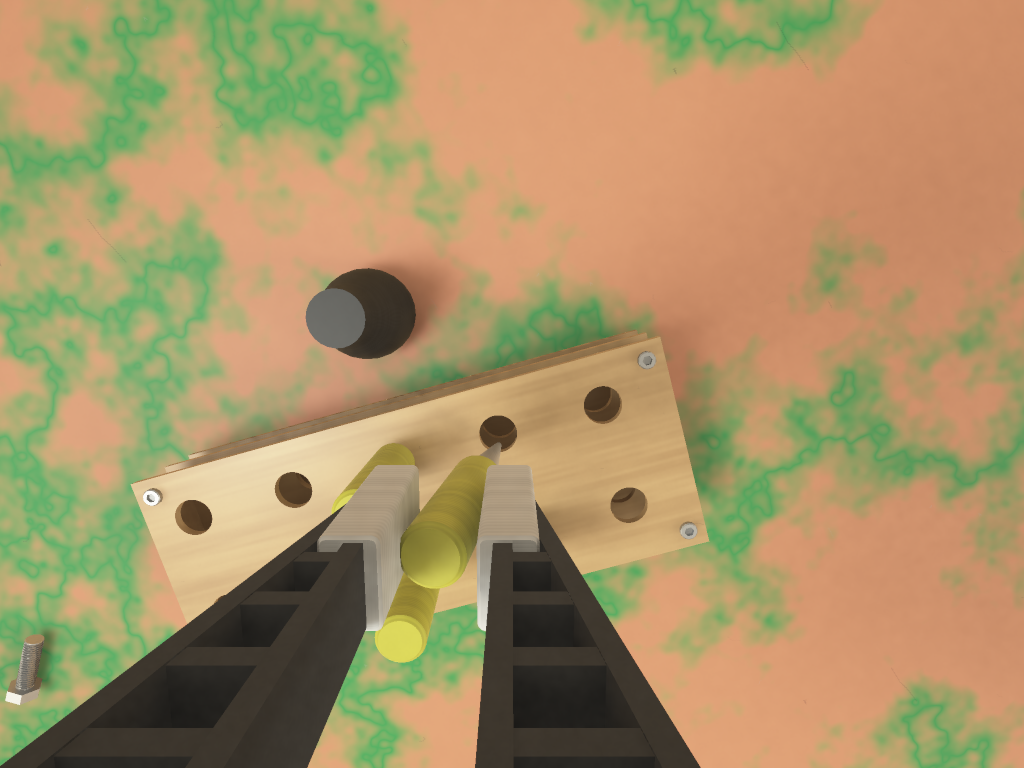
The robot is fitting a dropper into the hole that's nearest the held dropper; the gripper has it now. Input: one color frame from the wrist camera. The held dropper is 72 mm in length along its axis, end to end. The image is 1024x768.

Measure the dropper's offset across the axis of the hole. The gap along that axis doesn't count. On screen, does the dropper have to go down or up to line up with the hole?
Up

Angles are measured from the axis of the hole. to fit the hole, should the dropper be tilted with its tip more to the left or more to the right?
left

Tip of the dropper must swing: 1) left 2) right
1

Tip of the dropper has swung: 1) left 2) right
2
